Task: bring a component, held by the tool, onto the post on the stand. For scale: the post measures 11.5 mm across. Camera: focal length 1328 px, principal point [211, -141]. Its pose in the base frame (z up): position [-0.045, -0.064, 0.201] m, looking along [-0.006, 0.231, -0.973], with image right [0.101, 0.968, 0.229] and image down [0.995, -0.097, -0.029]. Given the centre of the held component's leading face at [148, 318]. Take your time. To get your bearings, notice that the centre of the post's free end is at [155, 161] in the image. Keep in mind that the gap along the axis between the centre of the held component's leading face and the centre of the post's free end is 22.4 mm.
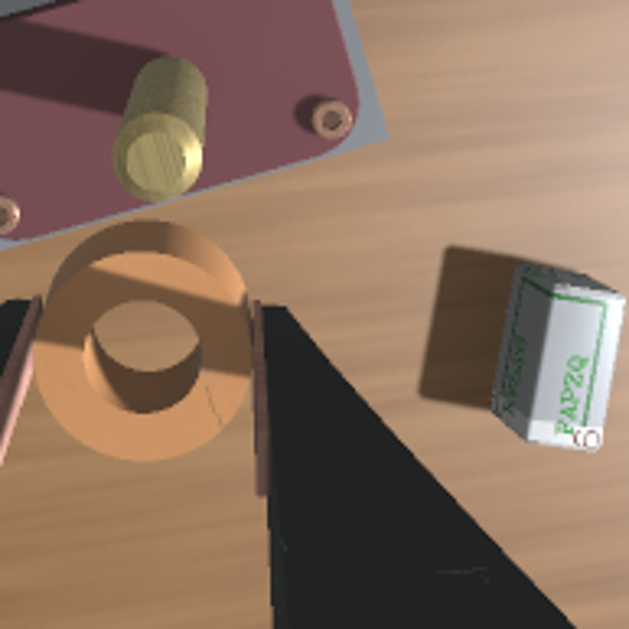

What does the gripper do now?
Swing the component's rear end 4° nearer to the camera, pivoting on its leading end. Move the component 2.3 mm to the left and 11.0 mm nearer to the camera. Then push it straight on.

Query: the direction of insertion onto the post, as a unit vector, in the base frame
[-0.05, 0.25, -0.97]

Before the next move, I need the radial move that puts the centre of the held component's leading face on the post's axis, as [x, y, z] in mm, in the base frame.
[-11.2, 0.6, 0.7]

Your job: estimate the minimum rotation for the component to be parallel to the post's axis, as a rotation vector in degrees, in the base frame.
[0, -4, -1]

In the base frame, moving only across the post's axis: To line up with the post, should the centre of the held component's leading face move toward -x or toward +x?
-x
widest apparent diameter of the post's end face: 59 px
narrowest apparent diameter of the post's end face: 58 px
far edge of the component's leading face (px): [130, 414]
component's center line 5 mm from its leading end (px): [145, 339]
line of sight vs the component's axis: 26°
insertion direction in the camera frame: [0.01, -0.04, 1.00]
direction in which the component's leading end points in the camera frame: [0.01, -0.11, 0.99]
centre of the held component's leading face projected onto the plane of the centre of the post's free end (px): [159, 249]
